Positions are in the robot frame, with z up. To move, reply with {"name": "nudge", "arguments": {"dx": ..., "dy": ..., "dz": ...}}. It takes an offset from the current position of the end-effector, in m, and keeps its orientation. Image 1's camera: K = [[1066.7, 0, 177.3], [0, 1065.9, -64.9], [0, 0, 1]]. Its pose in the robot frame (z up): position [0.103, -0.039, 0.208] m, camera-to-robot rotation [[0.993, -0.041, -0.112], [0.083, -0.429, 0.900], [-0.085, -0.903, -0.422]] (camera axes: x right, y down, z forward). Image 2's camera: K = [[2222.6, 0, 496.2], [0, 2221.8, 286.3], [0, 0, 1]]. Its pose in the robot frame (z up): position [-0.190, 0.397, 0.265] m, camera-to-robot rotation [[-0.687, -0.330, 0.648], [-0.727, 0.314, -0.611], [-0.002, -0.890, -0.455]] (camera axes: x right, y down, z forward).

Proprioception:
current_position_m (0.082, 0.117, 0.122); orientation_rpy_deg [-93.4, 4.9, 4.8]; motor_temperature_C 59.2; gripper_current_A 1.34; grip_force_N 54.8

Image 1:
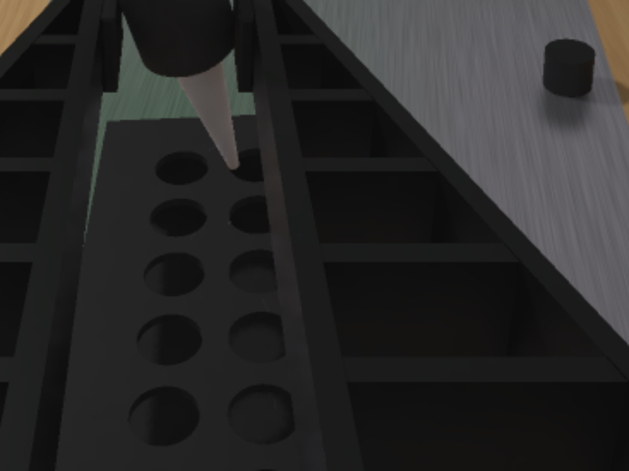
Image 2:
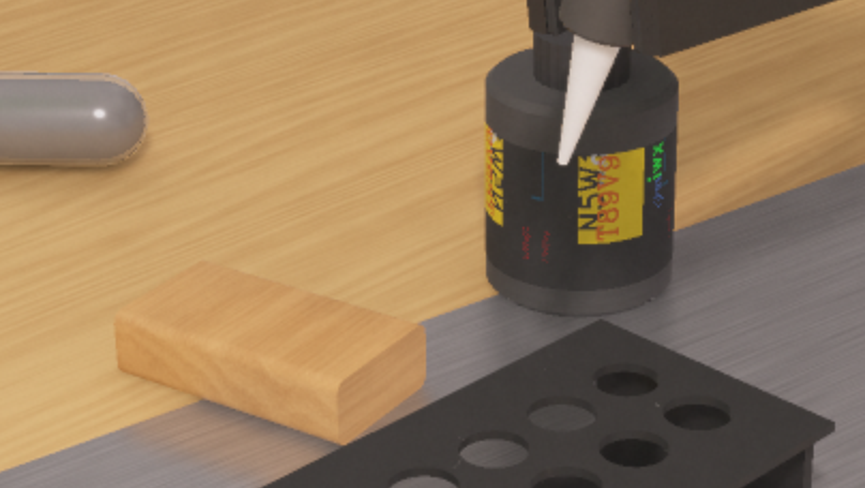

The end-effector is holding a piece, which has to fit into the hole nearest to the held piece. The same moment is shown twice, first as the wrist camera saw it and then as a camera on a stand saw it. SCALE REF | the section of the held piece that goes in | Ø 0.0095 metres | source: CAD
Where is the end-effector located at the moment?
(0.082, 0.117, 0.122)
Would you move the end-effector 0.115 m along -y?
{"name": "nudge", "arguments": {"dx": 0.000, "dy": -0.115, "dz": 0.000}}
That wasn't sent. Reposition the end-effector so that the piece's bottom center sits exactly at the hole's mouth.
{"name": "nudge", "arguments": {"dx": 0.002, "dy": -0.003, "dz": -0.059}}
